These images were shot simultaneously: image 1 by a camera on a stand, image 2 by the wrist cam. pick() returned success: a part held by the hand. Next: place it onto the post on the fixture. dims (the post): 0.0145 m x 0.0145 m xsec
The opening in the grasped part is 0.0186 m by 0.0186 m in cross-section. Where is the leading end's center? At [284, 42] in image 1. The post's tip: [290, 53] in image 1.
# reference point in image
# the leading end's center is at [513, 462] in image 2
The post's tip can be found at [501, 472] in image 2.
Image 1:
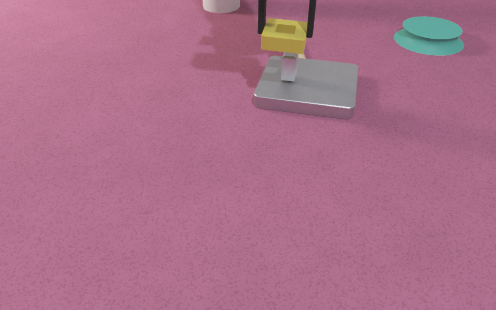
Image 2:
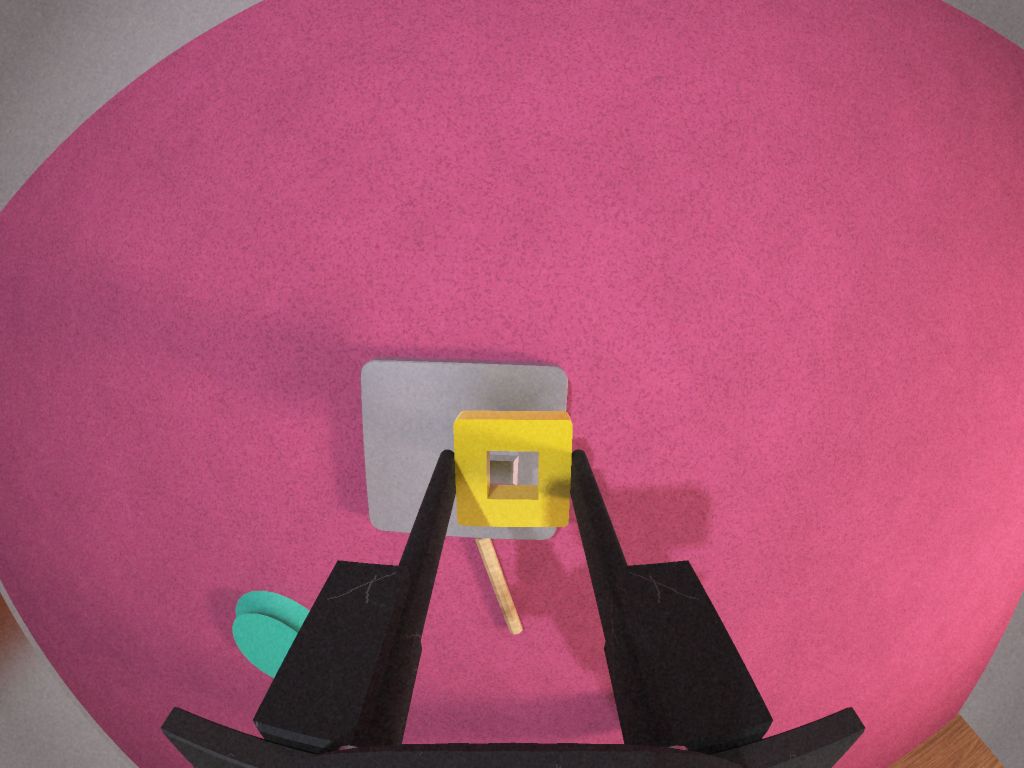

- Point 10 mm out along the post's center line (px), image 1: [290, 44]
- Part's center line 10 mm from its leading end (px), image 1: [285, 32]
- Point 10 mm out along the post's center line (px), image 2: [500, 481]
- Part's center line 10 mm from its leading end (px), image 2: [513, 471]
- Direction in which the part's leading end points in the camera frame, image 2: [0.03, -0.17, 0.99]
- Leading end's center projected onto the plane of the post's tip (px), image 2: [513, 447]
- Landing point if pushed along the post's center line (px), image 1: [283, 58]
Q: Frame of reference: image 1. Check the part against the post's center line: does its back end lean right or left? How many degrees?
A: Right, 2°
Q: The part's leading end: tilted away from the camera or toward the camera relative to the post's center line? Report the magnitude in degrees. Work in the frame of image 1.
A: Away, 2°
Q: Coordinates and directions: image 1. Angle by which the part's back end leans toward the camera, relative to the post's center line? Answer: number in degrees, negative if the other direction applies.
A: 2
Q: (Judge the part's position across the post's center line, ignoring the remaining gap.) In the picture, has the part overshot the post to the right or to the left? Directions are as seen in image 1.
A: It has overshot to the left.
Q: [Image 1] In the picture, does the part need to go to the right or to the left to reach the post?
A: It needs to go to the right.
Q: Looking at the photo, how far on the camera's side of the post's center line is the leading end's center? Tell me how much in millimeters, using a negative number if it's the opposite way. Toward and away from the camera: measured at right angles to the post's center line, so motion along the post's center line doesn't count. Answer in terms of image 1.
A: 10.6
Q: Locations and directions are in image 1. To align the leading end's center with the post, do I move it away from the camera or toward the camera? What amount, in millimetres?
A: Away, 10.6 mm
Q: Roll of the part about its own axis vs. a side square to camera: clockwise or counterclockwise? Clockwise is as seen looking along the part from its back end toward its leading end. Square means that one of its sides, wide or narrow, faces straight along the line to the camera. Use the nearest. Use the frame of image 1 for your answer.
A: Clockwise
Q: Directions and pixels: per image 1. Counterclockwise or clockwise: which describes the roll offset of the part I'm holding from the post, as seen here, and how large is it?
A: Counterclockwise, 2°.
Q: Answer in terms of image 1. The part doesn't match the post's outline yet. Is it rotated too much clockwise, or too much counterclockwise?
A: It's rotated too much counterclockwise.
